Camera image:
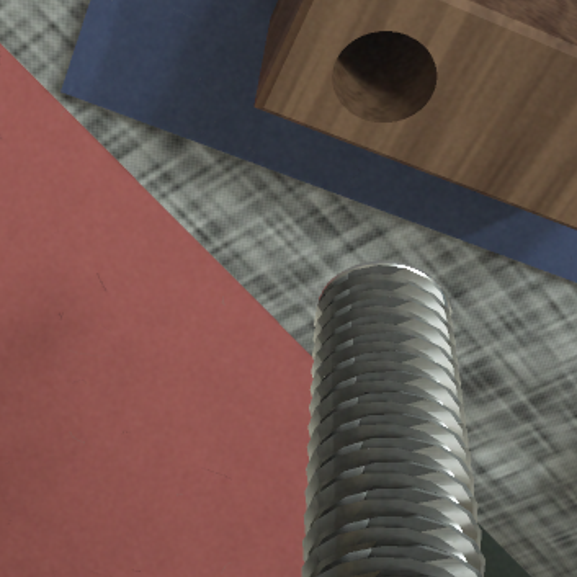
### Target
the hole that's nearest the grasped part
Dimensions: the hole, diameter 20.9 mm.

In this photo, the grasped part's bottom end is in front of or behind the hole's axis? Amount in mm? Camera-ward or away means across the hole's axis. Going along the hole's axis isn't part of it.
behind, 7.1 mm
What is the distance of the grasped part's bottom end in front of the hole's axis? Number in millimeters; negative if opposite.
-7.1
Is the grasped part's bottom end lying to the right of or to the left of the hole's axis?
left
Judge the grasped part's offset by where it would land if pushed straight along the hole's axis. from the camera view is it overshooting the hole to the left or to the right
to the left
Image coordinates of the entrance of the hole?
[384, 78]
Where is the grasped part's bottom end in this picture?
[382, 308]
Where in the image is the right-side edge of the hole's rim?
[437, 75]
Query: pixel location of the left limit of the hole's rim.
[332, 81]
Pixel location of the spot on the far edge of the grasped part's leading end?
[385, 353]
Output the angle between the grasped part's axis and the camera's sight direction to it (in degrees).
43.5°
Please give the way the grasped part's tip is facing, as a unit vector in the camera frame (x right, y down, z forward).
[0.04, -0.50, 0.87]
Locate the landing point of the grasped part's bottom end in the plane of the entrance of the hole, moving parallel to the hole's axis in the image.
[373, 109]
